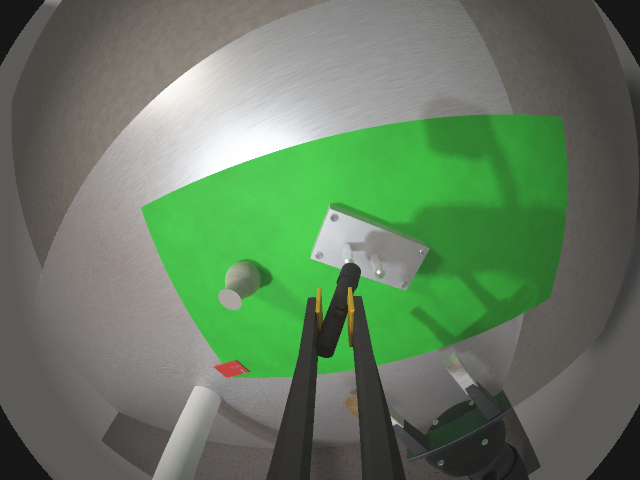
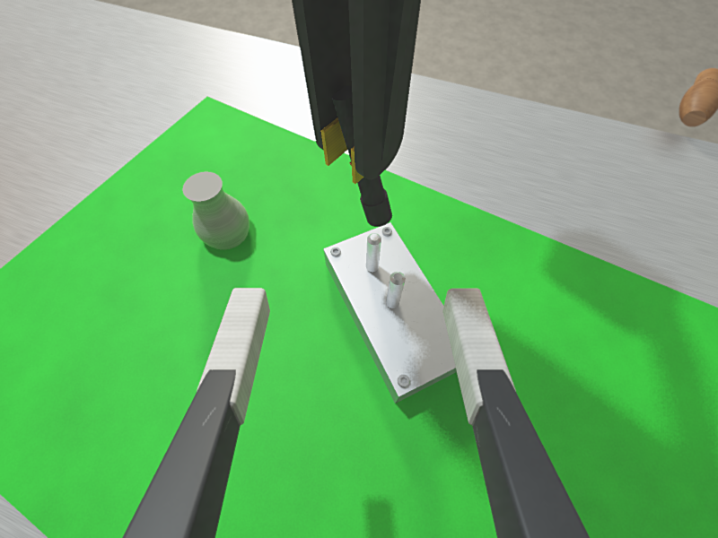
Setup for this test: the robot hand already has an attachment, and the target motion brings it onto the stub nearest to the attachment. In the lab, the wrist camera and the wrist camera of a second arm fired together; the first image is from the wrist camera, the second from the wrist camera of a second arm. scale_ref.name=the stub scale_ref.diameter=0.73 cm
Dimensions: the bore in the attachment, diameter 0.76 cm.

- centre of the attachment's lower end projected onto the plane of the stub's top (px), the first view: [349, 261]
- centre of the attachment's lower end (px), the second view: [379, 217]

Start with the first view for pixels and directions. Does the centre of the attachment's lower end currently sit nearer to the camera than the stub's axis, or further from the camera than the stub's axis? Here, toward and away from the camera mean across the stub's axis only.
nearer

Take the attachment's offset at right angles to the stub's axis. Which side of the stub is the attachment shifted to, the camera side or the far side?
The camera side, 2.4 mm.
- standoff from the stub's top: 13.9 mm
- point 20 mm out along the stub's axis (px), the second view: [376, 212]

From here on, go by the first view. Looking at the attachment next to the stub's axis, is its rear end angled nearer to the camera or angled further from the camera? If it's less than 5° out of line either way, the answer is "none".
none

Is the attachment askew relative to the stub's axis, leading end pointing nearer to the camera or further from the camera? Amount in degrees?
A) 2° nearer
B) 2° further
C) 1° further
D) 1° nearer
A
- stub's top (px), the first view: [349, 264]
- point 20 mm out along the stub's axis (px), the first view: [351, 279]
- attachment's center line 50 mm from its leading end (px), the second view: [352, 123]

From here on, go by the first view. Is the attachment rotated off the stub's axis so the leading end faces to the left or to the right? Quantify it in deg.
right, 15°
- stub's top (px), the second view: [374, 237]
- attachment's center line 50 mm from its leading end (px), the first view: [330, 331]
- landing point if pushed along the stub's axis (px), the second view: [378, 234]
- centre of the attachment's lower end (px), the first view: [351, 271]

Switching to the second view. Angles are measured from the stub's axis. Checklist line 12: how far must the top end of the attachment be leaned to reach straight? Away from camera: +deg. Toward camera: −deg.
-5°

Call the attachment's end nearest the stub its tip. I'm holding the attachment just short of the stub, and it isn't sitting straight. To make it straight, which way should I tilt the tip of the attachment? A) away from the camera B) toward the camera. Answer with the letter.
A
